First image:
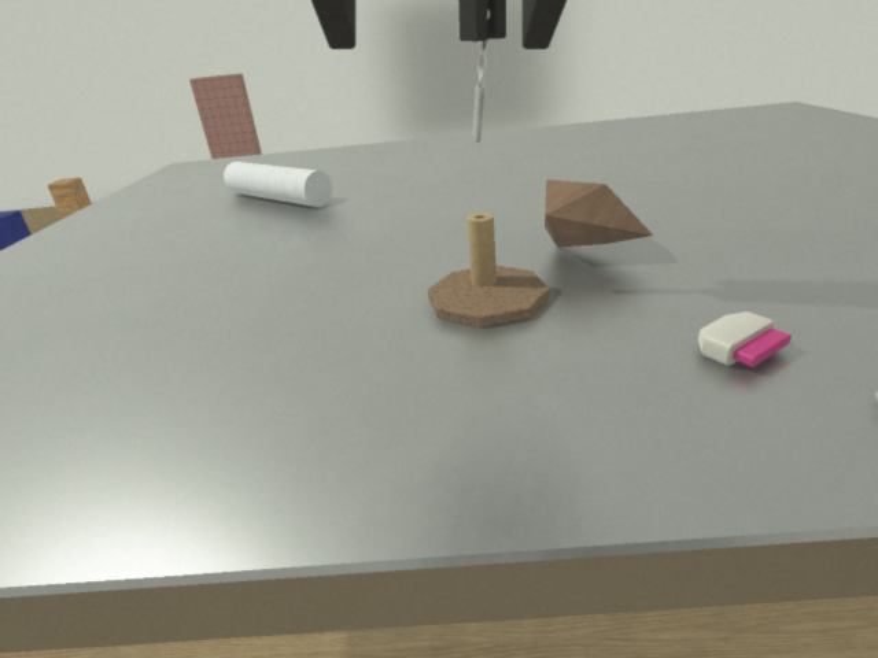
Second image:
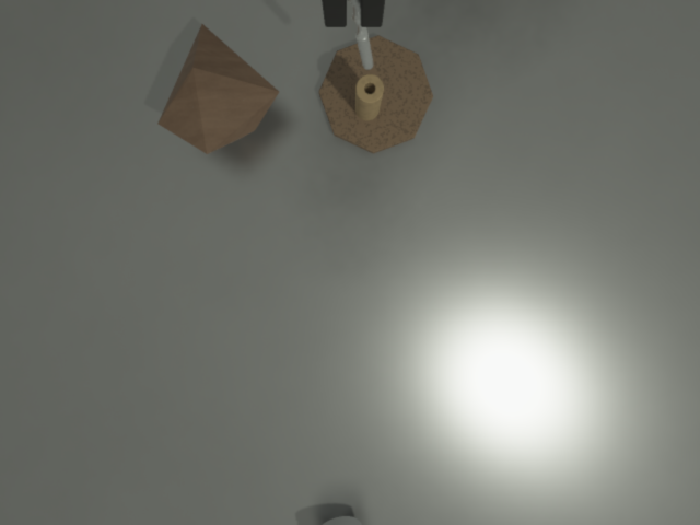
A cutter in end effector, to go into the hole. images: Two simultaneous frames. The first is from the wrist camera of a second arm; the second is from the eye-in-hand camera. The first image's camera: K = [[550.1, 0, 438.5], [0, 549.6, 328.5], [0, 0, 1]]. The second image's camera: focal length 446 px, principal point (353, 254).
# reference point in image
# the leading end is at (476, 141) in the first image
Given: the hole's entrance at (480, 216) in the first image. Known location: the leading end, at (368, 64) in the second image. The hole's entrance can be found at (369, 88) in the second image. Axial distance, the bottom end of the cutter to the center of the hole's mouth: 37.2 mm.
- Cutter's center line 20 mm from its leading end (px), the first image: (479, 98)
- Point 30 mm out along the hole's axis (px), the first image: (476, 158)
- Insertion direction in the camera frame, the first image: [0.09, 0.87, 0.48]
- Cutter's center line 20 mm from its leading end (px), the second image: (363, 41)
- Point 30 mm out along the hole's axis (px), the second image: (372, 65)
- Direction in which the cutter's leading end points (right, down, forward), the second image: [0.12, 0.00, 0.99]
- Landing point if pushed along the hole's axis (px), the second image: (365, 92)
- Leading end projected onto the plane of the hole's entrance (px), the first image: (480, 214)
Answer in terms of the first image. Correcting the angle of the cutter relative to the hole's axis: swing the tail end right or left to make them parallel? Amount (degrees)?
8 degrees left
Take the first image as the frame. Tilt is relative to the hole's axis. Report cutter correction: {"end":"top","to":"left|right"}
{"end":"top","to":"left"}
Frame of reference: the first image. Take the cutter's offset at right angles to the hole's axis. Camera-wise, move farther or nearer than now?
Nearer
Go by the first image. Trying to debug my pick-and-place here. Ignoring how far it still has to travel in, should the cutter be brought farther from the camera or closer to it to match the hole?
Closer
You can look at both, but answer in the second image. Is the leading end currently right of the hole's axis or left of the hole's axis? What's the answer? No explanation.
Left
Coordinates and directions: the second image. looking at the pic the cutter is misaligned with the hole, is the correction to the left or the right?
to the right
